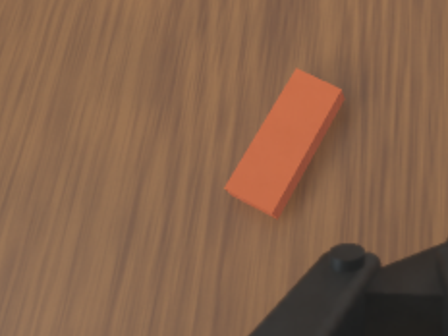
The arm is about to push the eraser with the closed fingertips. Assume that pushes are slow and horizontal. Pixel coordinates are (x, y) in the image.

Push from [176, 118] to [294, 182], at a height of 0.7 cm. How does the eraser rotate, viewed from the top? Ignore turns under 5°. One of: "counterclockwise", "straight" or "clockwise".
counterclockwise
